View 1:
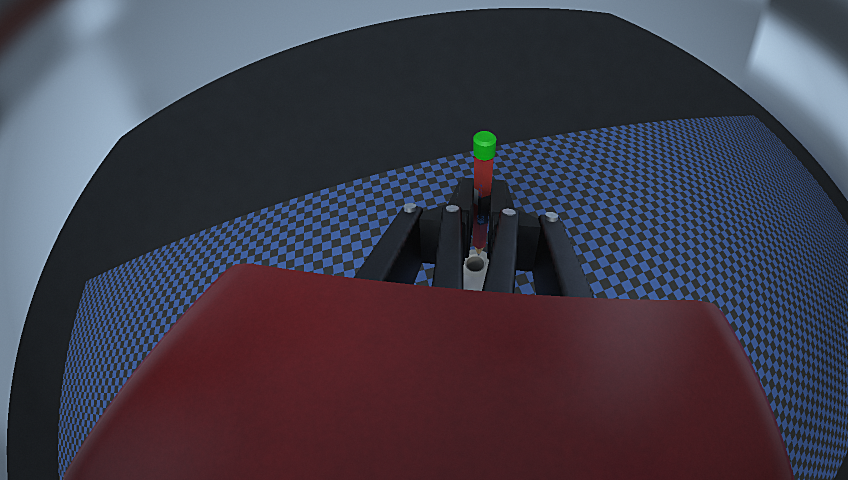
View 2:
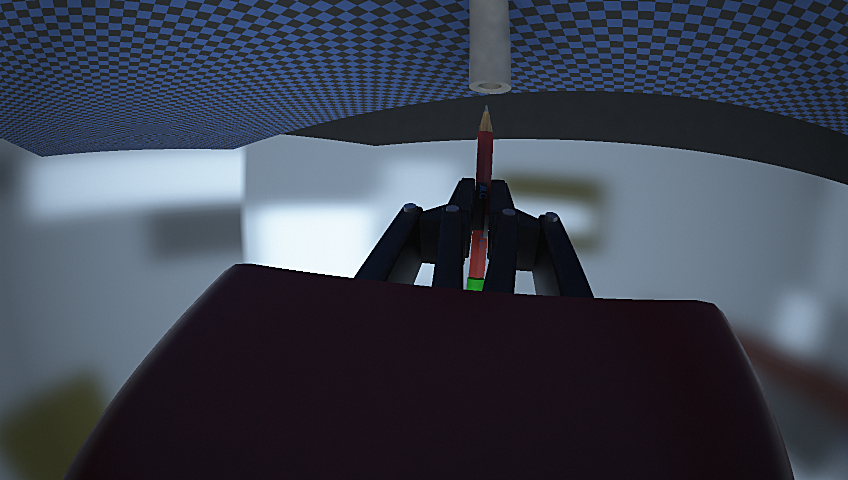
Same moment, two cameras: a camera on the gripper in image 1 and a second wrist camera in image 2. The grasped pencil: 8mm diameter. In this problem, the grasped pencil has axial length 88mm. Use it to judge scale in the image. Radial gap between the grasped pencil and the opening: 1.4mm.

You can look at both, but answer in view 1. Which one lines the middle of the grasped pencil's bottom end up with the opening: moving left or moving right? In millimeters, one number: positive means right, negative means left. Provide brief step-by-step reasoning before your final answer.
Leading end at [478, 254], opening at [475, 262]
Gap along the axis ≈ 9.3 mm
Pushed straight in, it lands at [478, 263]
Its miss has a component of 2.7 px right
Scale that way ≈ 1.64 px/mm
Offset = 2.7 / 1.64 = 1.6 mm
So: -1.6

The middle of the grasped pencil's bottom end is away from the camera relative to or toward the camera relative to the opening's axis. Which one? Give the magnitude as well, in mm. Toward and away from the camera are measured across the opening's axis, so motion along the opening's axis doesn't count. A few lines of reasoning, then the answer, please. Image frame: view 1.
View 1: leading end at [478, 254], opening at [475, 262]
View 2: leading end at [486, 105], opening at [490, 87]
Let g be the gap along the axis, d the offset away from view 1's camera, and s the offset to the right in view 1
s ≈ 1.7 mm
In view 1 it looks 4.8 mm out along the axis: 0.53 g + 0.85 d - 0.01 s = 4.8
In view 2 it looks 8.8 mm out along the axis: 0.95 g + 0.33 d + 0.01 s = 8.8
Solving: g = 9.3 mm, d = -0.1 mm
So: 0.1 mm toward

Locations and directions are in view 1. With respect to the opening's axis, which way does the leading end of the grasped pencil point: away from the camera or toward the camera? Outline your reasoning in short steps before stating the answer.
Leading end at [478, 254]
50 mm back along its center line: [482, 202]
If it were straight, that would be at [481, 193]
The difference has a component of 8.9 px toward the camera
At about 1.6 px/mm, that's 8.9 / 1.6 = 5.6 mm
Its back end leans asin(5.6 / 50) = 6° that way, so its leading end points away from the camera
So: Away

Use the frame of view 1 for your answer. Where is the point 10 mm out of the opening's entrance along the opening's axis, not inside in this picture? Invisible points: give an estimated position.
[475, 253]

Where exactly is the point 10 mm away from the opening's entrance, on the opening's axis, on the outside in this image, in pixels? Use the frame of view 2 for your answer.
[489, 107]

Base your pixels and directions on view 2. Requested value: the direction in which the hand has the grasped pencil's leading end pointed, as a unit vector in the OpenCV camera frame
[0.07, -1.00, -0.07]

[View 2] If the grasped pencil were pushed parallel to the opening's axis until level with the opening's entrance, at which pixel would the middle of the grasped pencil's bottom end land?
[486, 87]
